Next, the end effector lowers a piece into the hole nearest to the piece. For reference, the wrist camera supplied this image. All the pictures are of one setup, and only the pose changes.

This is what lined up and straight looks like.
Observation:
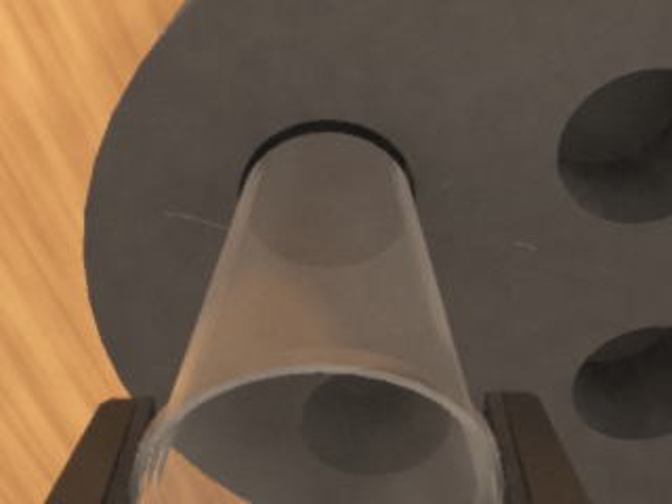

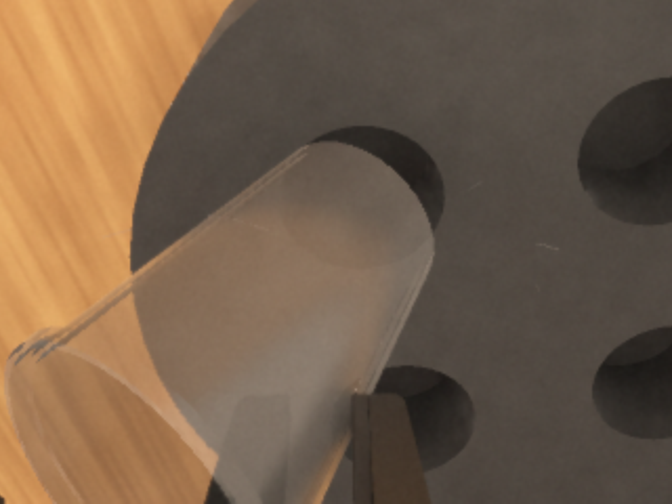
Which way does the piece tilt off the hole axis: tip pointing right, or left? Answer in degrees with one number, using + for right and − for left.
+30
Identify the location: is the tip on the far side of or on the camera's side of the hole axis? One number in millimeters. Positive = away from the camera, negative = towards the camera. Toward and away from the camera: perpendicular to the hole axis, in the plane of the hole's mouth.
-5.6
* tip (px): [351, 220]
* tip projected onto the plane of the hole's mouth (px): [350, 176]

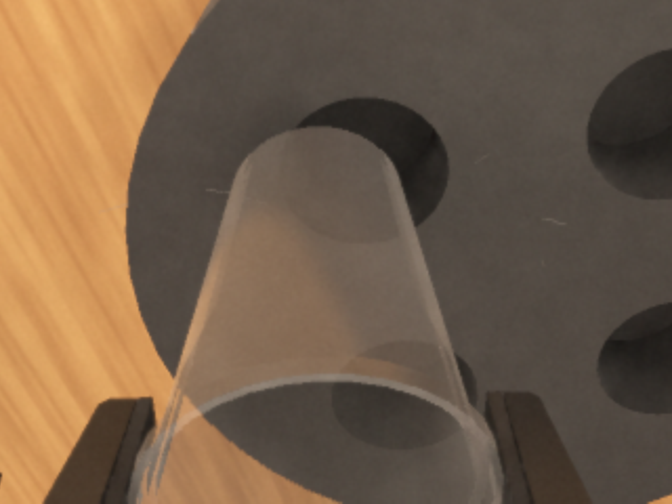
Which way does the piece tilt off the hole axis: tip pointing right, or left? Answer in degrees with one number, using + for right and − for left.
-2
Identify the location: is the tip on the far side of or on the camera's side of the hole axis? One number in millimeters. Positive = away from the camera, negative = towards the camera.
+0.6
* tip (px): [317, 199]
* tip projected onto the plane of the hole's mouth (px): [318, 176]

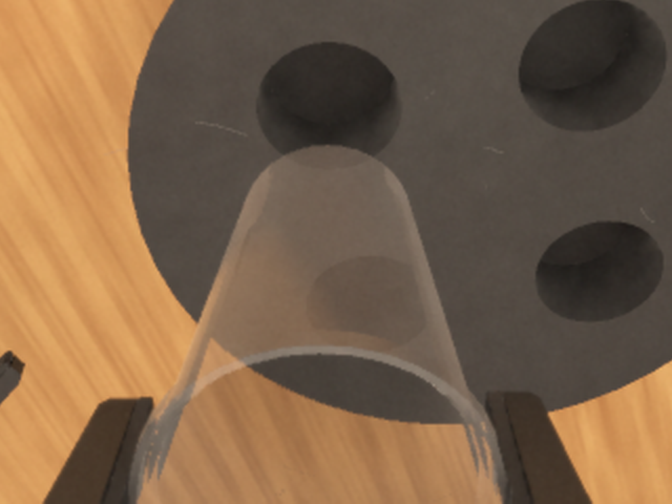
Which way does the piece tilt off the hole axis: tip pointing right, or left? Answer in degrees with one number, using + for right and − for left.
0
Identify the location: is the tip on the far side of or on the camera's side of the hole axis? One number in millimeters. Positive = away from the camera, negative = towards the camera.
+5.9
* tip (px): [327, 221]
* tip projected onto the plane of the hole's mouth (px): [329, 130]

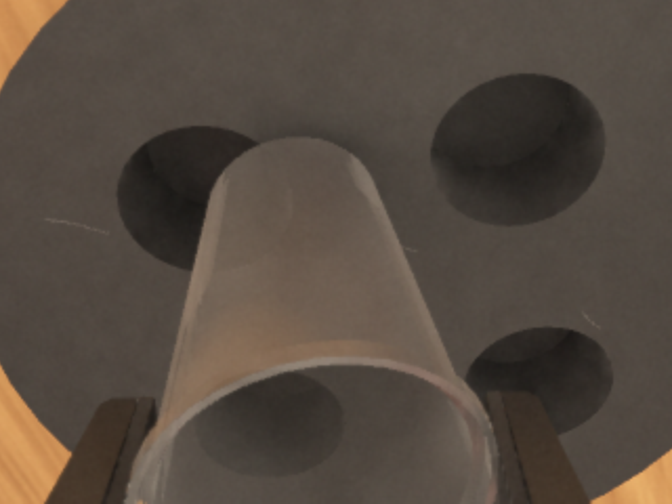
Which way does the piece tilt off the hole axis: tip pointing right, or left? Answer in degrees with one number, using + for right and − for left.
-6
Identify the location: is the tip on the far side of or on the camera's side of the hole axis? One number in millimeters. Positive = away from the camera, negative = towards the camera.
-4.5
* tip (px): [294, 211]
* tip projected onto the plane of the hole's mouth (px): [295, 196]

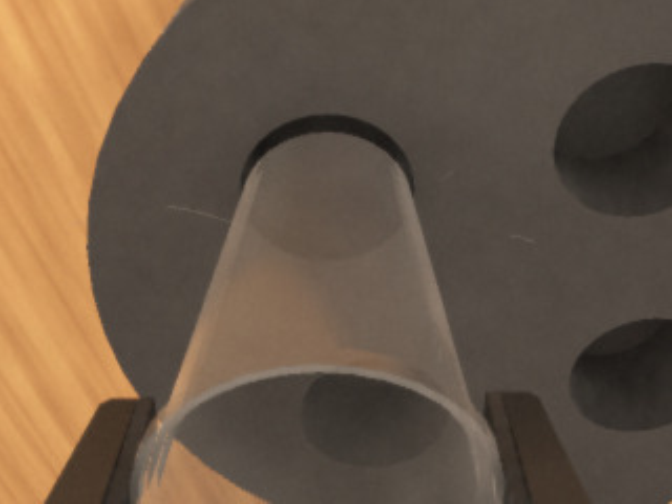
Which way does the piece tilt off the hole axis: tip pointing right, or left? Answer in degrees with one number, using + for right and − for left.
0
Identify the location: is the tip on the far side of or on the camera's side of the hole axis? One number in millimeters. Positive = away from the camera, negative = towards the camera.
+0.1
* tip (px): [327, 206]
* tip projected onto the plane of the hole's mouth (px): [327, 191]

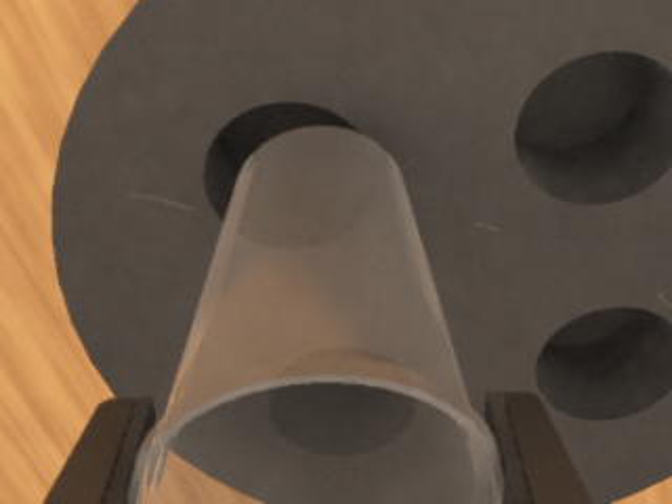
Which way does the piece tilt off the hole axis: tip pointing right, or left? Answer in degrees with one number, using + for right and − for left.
-2
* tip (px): [320, 198]
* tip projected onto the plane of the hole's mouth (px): [321, 179]
